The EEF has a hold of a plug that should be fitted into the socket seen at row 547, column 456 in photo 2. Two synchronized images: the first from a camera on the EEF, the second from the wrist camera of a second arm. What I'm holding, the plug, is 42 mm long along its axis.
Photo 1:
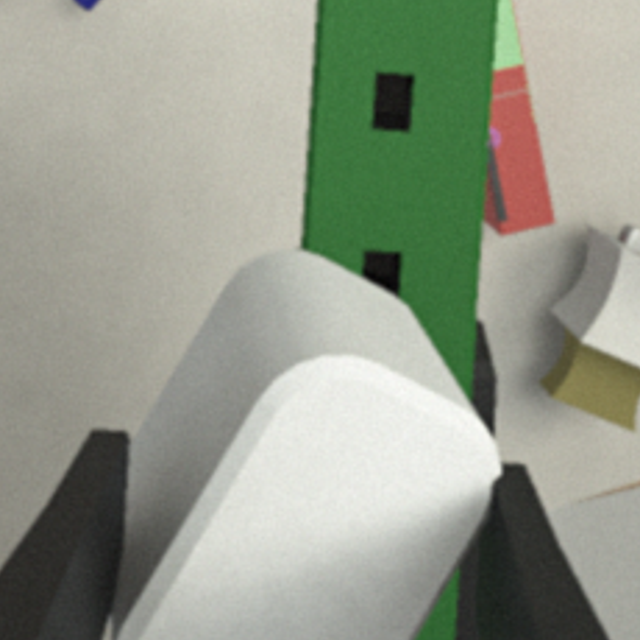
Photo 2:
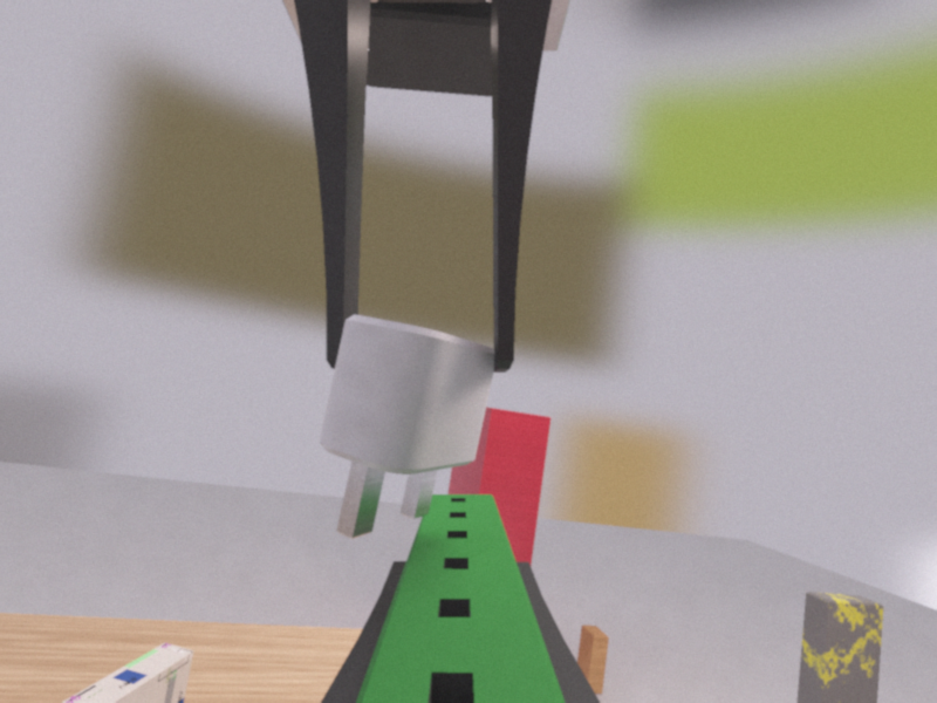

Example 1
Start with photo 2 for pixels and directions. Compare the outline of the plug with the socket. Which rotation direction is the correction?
Counterclockwise
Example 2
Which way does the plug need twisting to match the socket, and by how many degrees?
Counterclockwise, 27°
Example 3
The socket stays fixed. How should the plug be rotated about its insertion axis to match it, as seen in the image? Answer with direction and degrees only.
counterclockwise 27 degrees
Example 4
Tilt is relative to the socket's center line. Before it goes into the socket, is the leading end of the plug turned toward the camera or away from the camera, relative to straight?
away
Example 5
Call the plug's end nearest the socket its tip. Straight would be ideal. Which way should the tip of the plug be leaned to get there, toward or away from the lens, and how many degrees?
Toward the lens, 6°
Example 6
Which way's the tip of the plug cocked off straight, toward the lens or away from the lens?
Away
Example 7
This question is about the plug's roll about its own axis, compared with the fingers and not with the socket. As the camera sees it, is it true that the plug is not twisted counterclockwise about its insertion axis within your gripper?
Yes
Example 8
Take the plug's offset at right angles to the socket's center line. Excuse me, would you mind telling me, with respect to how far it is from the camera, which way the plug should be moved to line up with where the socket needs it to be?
Nearer the camera
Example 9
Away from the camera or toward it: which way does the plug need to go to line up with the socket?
toward
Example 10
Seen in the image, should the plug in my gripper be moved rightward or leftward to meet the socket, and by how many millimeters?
Rightward, 15.0 mm
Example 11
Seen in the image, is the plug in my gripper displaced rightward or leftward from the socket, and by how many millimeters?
Leftward, 15.0 mm
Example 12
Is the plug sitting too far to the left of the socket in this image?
Yes
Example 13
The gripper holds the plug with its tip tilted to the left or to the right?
The tip is tilted to the left.
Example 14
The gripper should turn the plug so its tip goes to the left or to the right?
So the tip goes to the right.
